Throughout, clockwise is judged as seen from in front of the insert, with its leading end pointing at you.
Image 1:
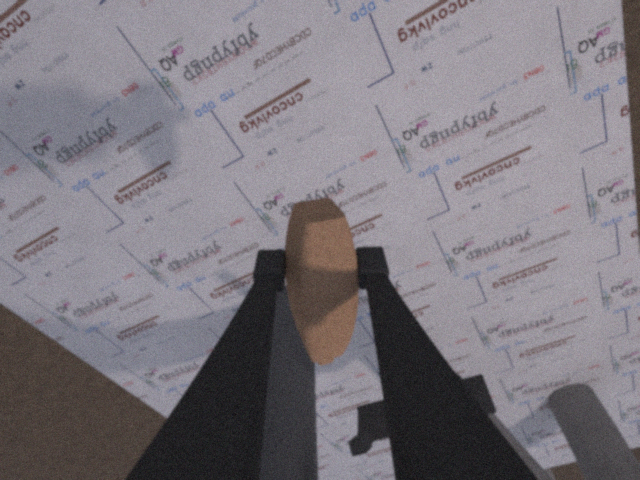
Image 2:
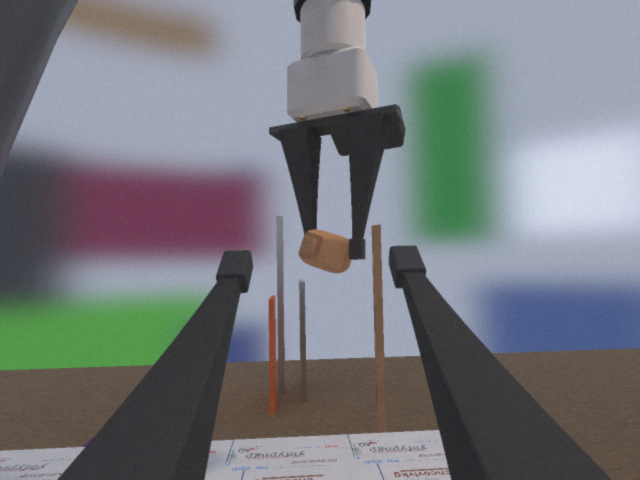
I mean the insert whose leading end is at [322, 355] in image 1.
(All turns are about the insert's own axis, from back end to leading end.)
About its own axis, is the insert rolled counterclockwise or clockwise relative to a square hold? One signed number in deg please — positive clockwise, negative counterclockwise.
18
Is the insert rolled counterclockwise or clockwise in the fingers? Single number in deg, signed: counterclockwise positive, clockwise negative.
-18
